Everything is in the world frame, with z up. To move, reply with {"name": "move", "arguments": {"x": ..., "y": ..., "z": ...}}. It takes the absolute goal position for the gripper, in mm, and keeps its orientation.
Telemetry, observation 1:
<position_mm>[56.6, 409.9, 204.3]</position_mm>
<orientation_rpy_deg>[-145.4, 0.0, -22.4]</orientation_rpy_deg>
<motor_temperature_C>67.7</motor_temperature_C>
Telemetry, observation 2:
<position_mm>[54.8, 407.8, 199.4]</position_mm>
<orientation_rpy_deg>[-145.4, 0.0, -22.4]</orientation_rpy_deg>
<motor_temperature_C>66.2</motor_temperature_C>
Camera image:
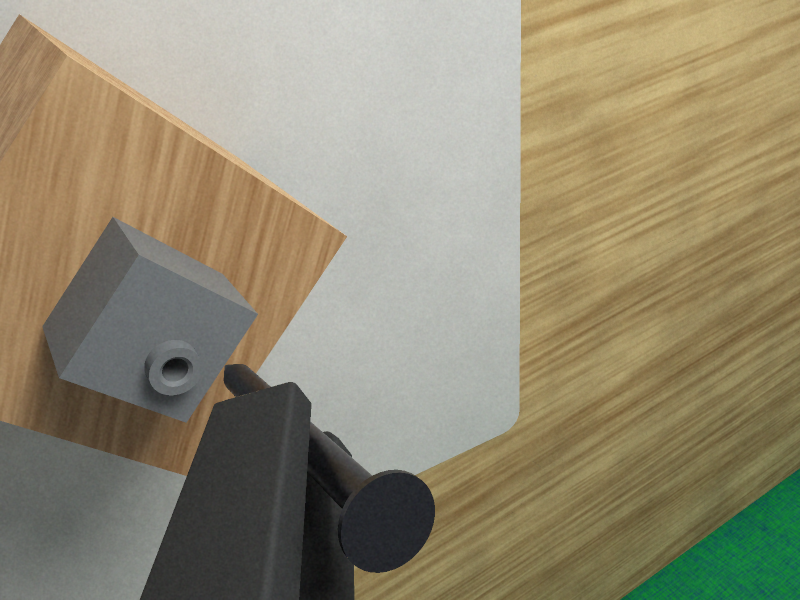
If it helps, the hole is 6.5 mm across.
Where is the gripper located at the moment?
[54.8, 407.8, 199.4]

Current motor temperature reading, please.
66.2 C

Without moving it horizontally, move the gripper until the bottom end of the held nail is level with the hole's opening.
{"name": "move", "arguments": {"x": 54.8, "y": 407.8, "z": 172.6}}

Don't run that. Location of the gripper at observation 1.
[56.6, 409.9, 204.3]
